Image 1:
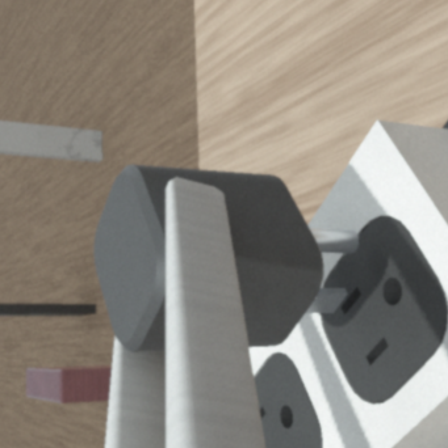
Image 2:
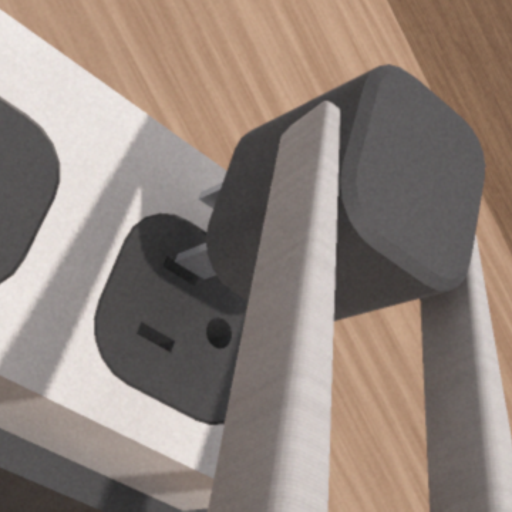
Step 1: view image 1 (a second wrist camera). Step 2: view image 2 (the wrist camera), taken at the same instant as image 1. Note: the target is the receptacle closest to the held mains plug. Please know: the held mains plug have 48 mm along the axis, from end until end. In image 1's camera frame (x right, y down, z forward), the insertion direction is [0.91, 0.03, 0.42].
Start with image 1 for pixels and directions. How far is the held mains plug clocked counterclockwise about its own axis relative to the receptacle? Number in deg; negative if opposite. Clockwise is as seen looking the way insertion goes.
+1
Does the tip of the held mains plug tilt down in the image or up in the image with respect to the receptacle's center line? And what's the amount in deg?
Up, 1°
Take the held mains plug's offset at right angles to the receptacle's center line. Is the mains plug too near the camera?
No
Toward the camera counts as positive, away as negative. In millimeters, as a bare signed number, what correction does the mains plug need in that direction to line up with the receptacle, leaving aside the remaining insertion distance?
8.3
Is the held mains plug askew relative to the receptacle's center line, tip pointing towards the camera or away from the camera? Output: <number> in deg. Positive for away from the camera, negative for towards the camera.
0
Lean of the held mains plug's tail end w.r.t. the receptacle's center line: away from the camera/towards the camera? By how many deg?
0°
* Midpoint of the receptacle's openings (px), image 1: (376, 310)
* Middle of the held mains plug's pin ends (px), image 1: (339, 261)
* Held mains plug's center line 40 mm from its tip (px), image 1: (163, 258)
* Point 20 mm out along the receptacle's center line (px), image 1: (291, 310)
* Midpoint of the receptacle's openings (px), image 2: (192, 317)
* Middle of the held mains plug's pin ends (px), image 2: (224, 249)
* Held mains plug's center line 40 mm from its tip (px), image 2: (385, 188)
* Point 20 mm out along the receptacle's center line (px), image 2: (267, 292)
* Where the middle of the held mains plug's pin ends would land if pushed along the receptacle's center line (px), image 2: (214, 253)
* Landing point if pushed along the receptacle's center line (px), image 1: (350, 261)
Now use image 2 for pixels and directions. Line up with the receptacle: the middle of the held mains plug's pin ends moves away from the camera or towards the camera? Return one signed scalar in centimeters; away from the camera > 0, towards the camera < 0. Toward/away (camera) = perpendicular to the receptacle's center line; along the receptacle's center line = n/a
-0.91
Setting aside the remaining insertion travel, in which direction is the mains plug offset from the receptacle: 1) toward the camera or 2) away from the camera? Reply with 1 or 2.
2
